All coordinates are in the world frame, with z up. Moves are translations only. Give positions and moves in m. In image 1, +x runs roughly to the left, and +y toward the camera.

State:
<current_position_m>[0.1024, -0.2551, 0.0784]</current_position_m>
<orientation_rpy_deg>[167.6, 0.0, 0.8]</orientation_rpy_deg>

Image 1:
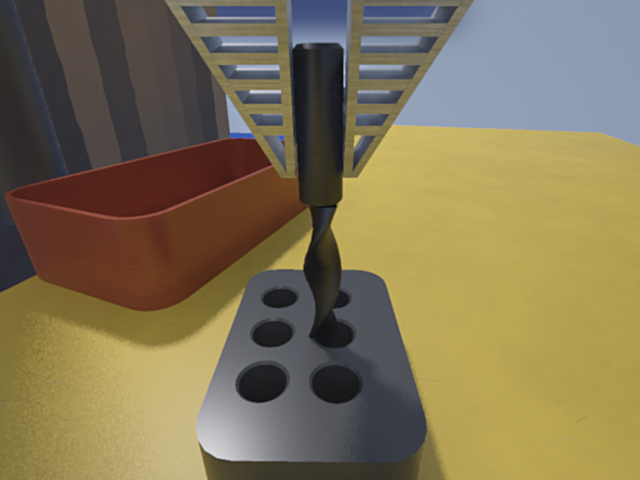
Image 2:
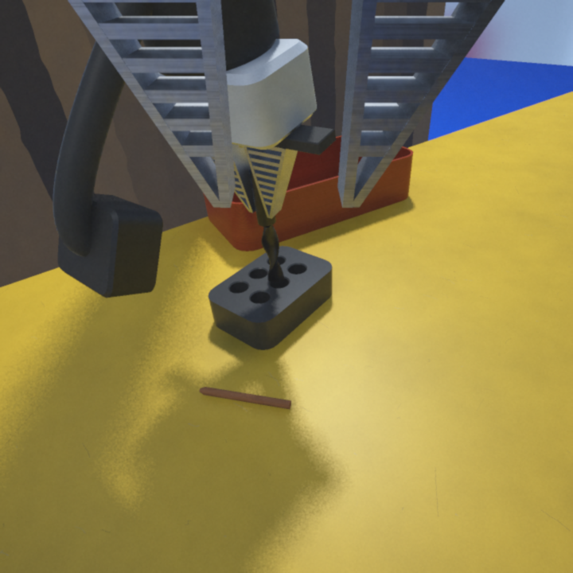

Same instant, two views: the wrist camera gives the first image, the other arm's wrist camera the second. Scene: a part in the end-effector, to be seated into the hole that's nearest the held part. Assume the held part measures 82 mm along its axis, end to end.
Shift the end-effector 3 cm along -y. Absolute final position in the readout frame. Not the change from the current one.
[0.1024, -0.2851, 0.0784]
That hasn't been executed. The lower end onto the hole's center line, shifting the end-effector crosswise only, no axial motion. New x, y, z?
[0.0990, -0.2545, 0.0784]
